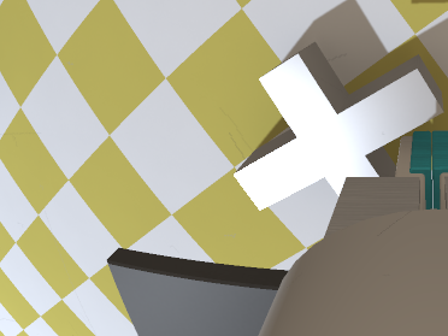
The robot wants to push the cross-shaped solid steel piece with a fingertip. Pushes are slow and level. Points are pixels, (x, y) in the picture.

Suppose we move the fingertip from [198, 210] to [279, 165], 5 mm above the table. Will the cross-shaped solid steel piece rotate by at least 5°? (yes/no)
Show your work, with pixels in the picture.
In the picture, it goes mostly right.
The center of mass is at [337, 134]. Projected to the push's height, it's at [340, 127].
The push's line passes through the center of mass.
Pushing right, through the center of mass, slides it with almost no turn.
Answer: no
